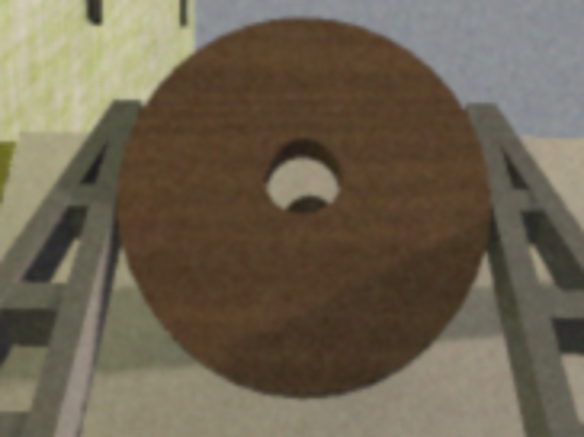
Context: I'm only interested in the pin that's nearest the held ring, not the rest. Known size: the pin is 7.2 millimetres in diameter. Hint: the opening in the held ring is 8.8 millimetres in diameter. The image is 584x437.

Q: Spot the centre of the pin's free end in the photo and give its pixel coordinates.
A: (310, 224)
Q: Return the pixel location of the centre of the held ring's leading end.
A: (302, 194)
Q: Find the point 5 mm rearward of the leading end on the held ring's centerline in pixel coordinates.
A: (302, 179)
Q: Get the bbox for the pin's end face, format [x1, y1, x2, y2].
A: [280, 195, 339, 255]
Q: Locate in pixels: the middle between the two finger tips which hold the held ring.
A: (303, 116)
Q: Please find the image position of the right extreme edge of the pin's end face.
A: (339, 225)
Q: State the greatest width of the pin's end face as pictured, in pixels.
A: 60
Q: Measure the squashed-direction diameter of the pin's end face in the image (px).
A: 58
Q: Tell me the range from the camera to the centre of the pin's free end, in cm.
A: 9.8 cm
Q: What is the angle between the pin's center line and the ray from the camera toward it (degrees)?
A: 17
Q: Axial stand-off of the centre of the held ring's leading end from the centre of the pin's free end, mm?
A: 3.0 mm
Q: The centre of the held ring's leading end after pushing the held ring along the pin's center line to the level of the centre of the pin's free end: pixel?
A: (302, 202)
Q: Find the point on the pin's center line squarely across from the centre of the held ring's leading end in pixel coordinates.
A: (310, 216)
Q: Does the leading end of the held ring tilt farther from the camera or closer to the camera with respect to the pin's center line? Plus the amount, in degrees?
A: 0 degrees
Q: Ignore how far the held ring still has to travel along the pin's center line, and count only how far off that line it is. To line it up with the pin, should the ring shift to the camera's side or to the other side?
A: the camera's side
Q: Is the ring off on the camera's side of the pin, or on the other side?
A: the other side
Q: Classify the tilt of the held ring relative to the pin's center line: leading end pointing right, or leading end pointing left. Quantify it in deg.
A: 0 degrees
